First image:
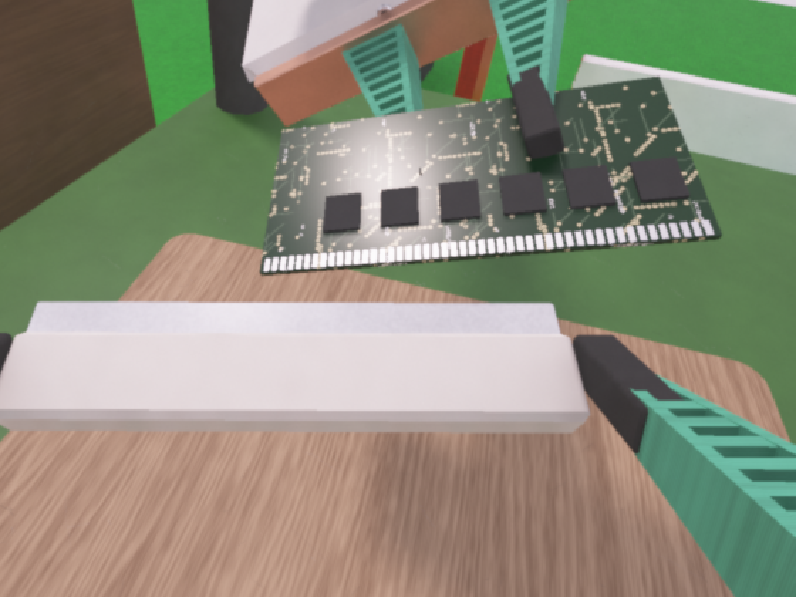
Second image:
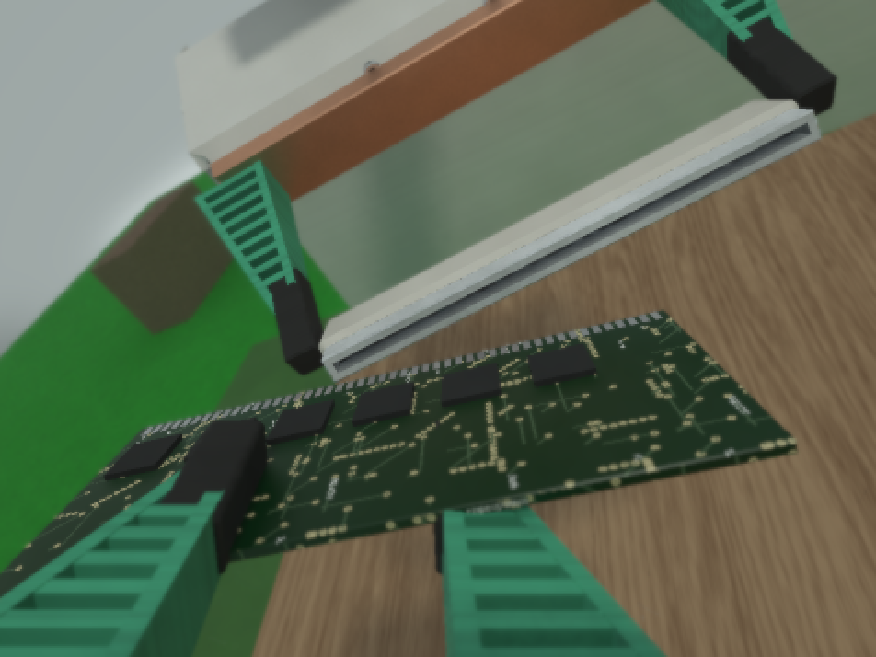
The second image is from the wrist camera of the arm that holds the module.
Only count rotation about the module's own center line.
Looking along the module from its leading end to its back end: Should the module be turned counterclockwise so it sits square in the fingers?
Yes
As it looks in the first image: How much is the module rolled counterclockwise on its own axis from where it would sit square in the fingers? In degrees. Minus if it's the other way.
-15
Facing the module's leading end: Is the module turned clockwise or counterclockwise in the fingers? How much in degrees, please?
Clockwise, 15°
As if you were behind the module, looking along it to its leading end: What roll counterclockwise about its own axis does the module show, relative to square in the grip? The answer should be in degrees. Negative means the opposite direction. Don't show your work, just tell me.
15
